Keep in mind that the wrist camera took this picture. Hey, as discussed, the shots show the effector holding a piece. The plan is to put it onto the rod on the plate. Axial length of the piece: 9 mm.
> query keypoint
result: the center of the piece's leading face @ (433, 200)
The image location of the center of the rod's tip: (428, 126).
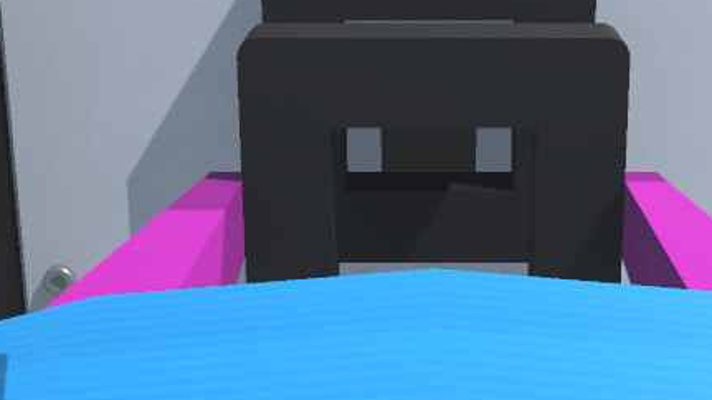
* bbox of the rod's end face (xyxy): [380, 79, 476, 172]
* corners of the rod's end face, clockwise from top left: (380, 79), (476, 79), (475, 172), (381, 172)
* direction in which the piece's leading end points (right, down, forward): [0.00, -0.30, 0.95]
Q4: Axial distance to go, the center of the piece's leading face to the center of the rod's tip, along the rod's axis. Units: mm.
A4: Can't tell exactly when looking along the axis: roughly 5 to 23 mm. A look from the side would settle it.
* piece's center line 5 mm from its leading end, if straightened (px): (433, 213)
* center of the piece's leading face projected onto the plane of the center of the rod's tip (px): (433, 179)
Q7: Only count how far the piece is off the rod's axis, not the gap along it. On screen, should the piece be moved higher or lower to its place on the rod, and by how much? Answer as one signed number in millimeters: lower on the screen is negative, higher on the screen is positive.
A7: +6.6 mm
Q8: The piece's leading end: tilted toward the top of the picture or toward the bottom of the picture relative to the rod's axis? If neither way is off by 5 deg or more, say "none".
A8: none
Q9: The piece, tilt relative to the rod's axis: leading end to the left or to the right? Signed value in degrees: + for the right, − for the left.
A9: 0
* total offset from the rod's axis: 6.7 mm
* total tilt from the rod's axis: 0 deg
